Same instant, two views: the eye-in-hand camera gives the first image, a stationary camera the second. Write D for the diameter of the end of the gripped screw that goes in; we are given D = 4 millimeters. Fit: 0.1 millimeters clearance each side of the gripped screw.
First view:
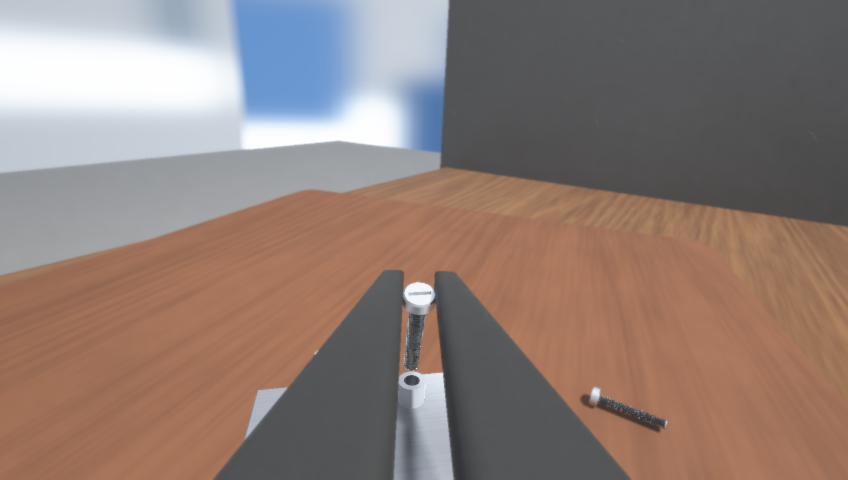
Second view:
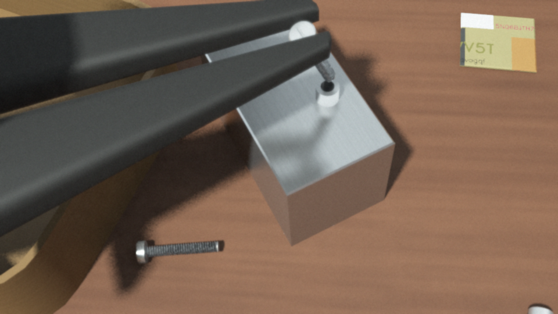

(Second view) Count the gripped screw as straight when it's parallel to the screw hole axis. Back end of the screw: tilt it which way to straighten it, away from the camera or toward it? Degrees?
Away from the camera, 10°
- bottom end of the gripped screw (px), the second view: [329, 76]
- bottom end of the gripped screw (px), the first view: [410, 364]
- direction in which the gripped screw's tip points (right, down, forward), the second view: [0.34, 0.32, 0.88]
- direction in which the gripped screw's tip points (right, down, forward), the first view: [-0.09, 0.77, 0.63]
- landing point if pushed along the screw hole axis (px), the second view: [329, 84]
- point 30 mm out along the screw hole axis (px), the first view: [415, 278]
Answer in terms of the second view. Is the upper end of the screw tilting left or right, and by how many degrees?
Left, 17 degrees
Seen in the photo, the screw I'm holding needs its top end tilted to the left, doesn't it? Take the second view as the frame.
No
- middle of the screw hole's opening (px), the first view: [411, 380]
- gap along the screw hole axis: 4.4 mm
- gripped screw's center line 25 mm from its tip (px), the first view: [418, 300]
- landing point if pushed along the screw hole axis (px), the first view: [410, 378]
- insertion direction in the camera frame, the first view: [-0.04, 0.94, 0.34]
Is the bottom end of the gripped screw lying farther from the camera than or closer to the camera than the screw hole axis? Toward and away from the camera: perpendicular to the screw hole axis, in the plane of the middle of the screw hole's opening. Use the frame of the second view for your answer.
farther
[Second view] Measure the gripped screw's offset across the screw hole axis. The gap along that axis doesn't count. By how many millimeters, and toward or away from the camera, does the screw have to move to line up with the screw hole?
0.7 mm toward the camera.
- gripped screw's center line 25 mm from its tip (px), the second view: [304, 37]
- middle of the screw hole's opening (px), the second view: [327, 86]
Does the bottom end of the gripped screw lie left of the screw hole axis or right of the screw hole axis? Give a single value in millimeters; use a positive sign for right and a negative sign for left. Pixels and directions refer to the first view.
-0.4
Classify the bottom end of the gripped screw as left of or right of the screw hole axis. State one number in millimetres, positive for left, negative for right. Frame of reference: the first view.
0.4
